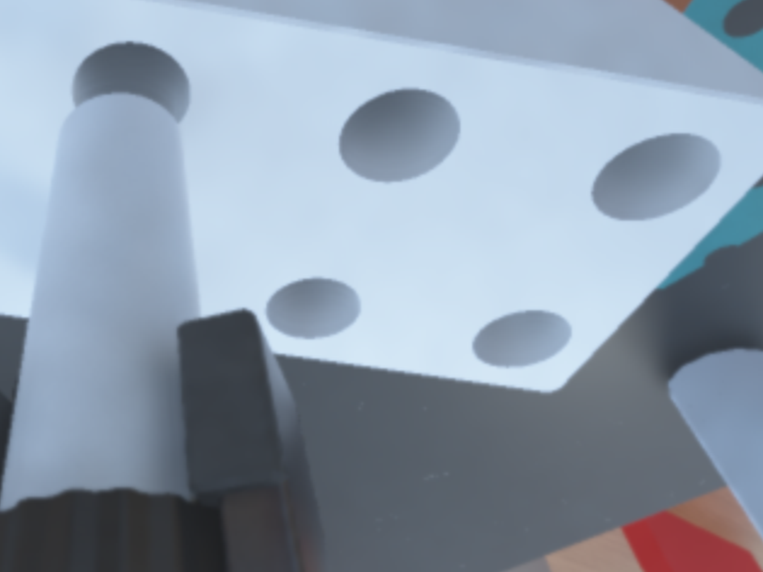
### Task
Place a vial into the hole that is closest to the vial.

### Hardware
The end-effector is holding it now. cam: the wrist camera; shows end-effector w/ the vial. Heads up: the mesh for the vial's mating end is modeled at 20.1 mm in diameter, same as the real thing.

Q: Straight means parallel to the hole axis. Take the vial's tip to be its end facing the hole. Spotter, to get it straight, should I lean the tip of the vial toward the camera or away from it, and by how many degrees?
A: Toward the camera, 2°
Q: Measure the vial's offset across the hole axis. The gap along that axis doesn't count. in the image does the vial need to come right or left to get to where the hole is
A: right
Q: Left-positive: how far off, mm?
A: 0.9 mm
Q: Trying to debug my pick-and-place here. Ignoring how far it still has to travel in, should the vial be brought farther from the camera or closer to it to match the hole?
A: Closer
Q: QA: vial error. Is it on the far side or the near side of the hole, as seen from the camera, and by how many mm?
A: Far side, 2.3 mm
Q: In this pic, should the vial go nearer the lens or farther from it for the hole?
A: Nearer
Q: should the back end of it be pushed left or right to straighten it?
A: left
